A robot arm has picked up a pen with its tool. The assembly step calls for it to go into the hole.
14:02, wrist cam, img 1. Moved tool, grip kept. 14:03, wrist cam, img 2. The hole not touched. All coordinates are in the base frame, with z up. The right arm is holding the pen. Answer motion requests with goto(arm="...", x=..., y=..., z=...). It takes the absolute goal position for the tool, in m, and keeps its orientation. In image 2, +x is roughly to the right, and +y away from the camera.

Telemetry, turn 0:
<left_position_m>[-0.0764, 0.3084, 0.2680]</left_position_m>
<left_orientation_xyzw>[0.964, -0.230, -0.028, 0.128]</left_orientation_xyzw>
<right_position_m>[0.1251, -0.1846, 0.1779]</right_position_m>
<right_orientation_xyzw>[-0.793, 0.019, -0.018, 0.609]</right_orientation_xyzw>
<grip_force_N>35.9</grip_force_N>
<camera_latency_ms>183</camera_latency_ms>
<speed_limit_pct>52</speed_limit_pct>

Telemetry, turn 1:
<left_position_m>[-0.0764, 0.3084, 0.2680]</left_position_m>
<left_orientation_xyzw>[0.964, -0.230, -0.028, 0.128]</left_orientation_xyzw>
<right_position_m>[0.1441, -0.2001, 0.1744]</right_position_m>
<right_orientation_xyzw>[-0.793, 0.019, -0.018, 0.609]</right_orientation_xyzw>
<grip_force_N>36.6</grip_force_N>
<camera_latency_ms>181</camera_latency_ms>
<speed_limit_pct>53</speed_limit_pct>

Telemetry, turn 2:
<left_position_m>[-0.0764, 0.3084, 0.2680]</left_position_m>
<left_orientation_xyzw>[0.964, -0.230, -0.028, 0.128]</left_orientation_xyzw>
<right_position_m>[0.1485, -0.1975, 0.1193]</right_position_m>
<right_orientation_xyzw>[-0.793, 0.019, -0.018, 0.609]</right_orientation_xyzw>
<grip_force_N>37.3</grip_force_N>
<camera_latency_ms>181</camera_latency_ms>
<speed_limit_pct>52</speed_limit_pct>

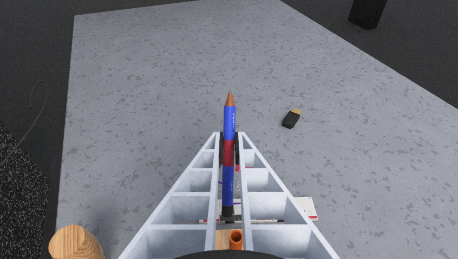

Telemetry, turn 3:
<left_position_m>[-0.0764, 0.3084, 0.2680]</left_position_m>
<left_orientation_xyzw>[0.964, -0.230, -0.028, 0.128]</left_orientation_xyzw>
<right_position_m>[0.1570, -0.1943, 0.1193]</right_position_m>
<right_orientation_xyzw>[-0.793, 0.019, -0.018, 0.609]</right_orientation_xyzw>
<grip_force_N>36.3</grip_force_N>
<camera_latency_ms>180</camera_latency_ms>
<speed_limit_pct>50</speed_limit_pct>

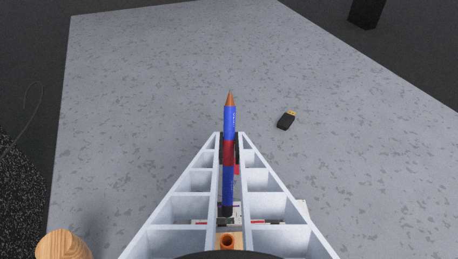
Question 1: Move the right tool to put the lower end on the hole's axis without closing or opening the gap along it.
goto(arm="right", x=0.1570, y=-0.1963, z=0.1193)

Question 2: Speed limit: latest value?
50%
